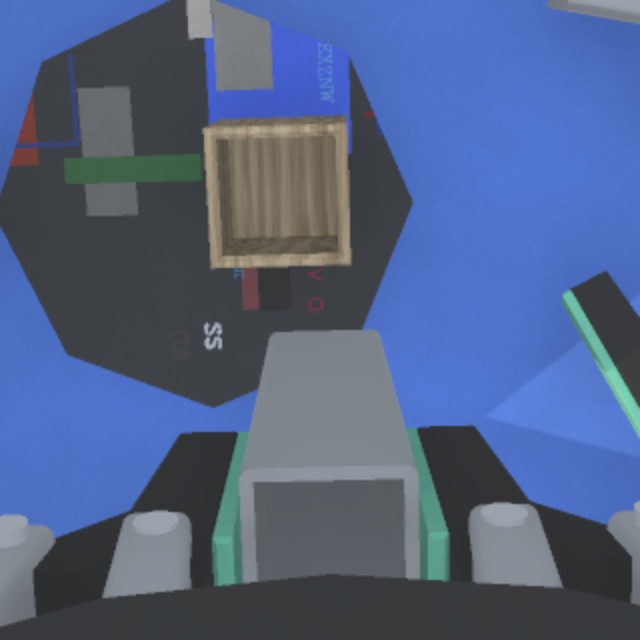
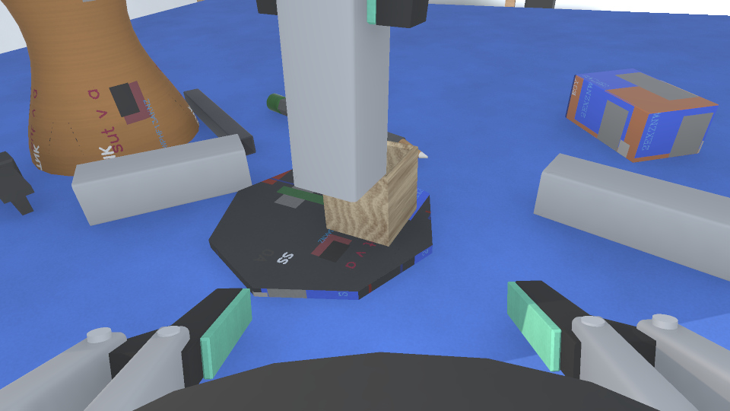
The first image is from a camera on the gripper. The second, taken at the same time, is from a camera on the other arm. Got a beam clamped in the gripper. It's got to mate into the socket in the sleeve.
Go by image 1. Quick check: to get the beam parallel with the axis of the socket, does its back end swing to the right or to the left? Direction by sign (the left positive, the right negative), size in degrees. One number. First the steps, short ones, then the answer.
Leading end at x=325, y=384
50 mm back along its center line: x=328, y=492
If it were straight, that would be at x=322, y=509
The difference has a component of 6.6 px to the right
At about 7.67 px/mm, that's 6.6 / 7.67 = 0.9 mm
Its back end leans asin(0.9 / 50) = 1° that way, so its leading end points to the left
Answer: +1

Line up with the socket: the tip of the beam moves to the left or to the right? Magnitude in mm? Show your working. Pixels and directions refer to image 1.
Leading end at x=325, y=384, socket at x=277, y=197
Gap along the axis ≈ 9.8 mm
Pushed straight in, it lands at x=326, y=367
Its miss has a component of 48.4 px to the right
Scale that way ≈ 5.31 px/mm
Offset = 48.4 / 5.31 = 9.1 mm
Answer: 9.1 mm left

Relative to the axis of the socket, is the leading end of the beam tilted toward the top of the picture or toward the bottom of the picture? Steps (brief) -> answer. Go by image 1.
Leading end at x=325, y=384
50 mm back along its center line: x=328, y=492
If it were straight, that would be at x=322, y=509
The difference has a component of 17.5 px toward the top of the picture
At about 7.13 px/mm, that's 17.5 / 7.13 = 2.5 mm
Its back end leans asin(2.5 / 50) = 3° that way, so its leading end points toward the bottom of the picture
Answer: Down

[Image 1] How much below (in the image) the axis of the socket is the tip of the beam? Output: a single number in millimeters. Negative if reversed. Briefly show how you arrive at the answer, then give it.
Leading end at x=325, y=384, socket at x=277, y=197
Gap along the axis ≈ 9.8 mm
Pushed straight in, it lands at x=326, y=367
Its miss has a component of 169.9 px toward the bottom of the picture
Scale that way ≈ 5.18 px/mm
Offset = 169.9 / 5.18 = 32.8 mm
Answer: +32.8
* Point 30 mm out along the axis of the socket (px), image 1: x=266, y=224
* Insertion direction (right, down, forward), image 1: [0.03, -0.20, 0.98]
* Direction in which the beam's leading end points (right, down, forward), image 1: [0.01, -0.15, 0.99]
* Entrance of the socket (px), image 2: x=370, y=154
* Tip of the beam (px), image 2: x=341, y=178
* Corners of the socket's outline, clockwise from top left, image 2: x=328, y=162, x=357, y=137, x=410, y=147, x=384, y=174
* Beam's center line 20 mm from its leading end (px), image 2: x=339, y=111
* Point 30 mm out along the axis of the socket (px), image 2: x=367, y=71
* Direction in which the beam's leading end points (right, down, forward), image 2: [0.00, 0.85, 0.53]
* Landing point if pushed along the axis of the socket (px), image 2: x=343, y=206

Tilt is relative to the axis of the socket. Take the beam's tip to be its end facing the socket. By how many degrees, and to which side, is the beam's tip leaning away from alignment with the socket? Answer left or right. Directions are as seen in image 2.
2 degrees, left
